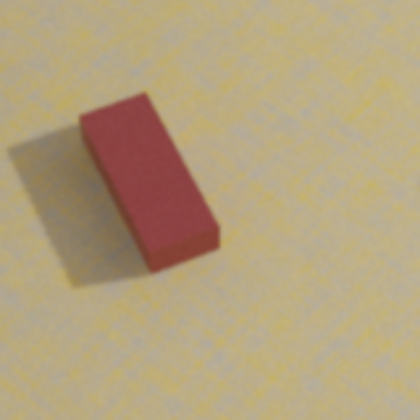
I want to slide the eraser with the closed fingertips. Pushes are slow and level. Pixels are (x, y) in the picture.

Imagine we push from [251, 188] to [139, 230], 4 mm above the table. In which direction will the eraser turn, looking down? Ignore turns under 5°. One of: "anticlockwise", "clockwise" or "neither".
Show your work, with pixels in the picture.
In the picture, it goes mostly left.
The center of mass is at [148, 181].
The push's line passes below the center of mass.
Pushing left, below the center of mass, turns it clockwise.
Answer: clockwise
